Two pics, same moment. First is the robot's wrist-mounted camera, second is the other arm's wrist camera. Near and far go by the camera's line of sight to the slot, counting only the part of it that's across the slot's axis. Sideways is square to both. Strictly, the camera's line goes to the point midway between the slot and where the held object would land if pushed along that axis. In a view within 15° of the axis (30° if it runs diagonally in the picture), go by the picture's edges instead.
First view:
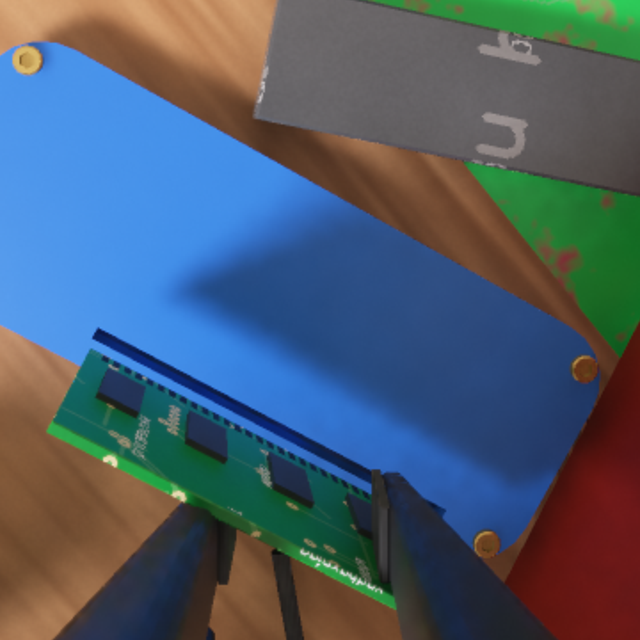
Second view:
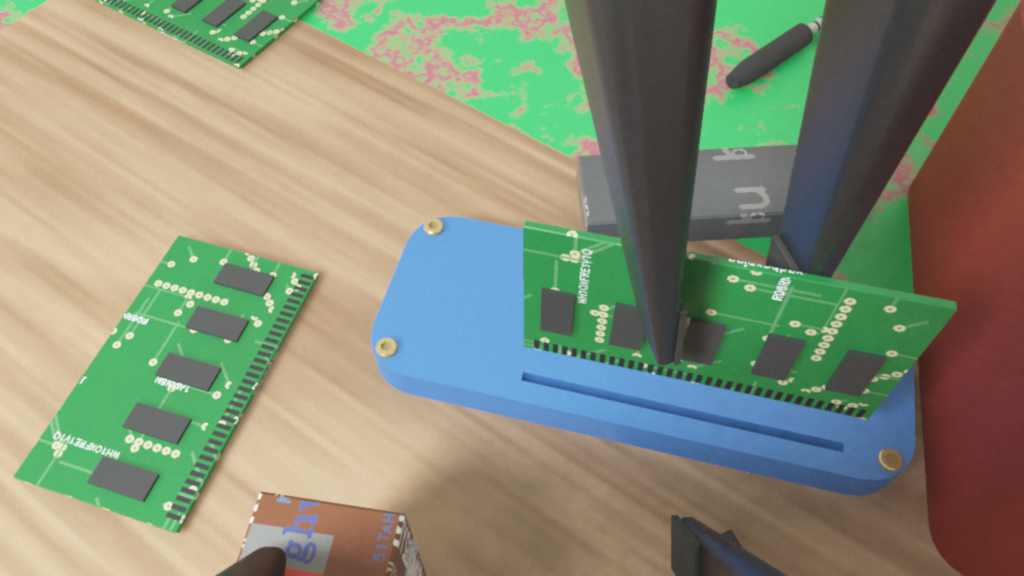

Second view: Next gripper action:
It's lined up and straight, so slide it straight in.

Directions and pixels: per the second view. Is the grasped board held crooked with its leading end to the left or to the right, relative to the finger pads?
Left

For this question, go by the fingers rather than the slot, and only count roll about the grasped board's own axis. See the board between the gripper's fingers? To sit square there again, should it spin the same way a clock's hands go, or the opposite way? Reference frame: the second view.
It should spin the opposite way to a clock's hands, by 29°.
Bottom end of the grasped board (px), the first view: (280, 452)
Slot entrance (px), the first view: (273, 426)
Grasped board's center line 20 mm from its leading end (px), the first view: (290, 495)
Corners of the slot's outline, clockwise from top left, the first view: (102, 329), (442, 507), (436, 518), (95, 340)
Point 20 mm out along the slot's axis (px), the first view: (281, 463)
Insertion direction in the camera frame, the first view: [-0.11, -0.06, 0.99]
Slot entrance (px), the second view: (678, 410)
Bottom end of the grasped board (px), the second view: (690, 379)
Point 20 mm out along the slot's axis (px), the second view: (694, 368)
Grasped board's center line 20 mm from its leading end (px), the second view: (708, 329)
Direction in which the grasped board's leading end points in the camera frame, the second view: [0.02, 0.56, 0.83]
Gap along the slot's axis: 14.9 mm
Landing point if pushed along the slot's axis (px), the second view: (679, 410)
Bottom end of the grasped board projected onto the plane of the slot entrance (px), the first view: (274, 425)

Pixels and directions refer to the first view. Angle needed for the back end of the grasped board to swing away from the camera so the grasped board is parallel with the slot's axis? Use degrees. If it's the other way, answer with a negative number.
0
